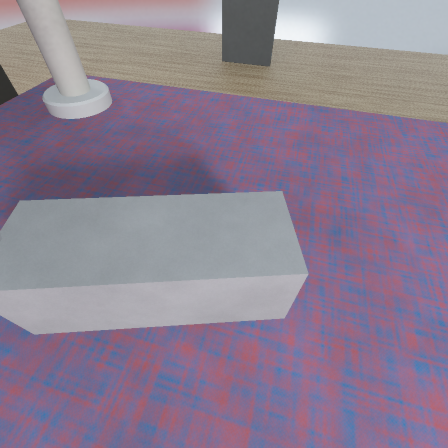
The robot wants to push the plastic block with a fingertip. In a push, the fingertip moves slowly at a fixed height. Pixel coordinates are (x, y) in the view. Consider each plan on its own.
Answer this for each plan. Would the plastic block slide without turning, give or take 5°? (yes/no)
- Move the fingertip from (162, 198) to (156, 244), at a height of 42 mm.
yes
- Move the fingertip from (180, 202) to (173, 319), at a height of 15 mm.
no
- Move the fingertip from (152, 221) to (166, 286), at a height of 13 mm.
yes
